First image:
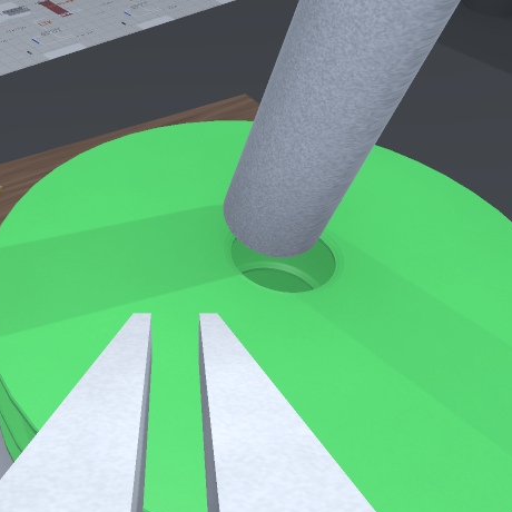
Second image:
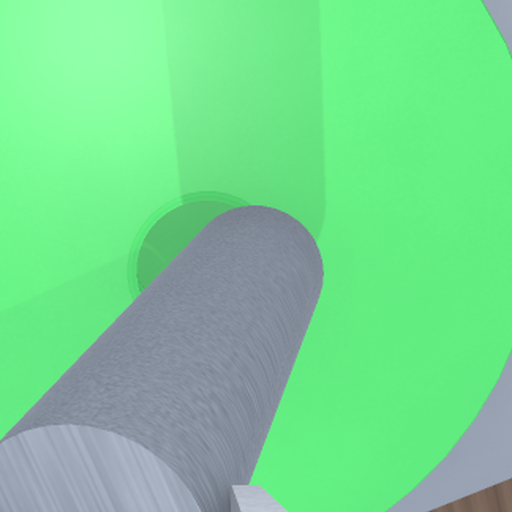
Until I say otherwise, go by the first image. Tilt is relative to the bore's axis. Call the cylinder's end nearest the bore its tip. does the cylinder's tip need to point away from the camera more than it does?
no
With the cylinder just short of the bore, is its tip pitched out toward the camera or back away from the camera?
Back away from the camera
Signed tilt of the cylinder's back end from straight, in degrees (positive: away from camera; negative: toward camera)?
-12°
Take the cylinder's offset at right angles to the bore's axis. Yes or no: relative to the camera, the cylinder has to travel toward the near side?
Yes
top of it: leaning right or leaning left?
right
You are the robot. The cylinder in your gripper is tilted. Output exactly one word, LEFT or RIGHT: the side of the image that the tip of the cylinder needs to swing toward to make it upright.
RIGHT
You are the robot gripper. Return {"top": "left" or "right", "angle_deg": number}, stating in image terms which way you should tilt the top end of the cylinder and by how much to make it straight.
{"top": "left", "angle_deg": 9}
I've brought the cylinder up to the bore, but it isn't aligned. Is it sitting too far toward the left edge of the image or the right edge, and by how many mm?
The left edge, 5.2 mm
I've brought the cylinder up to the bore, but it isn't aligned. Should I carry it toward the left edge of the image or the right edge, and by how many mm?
The right edge, 5.2 mm
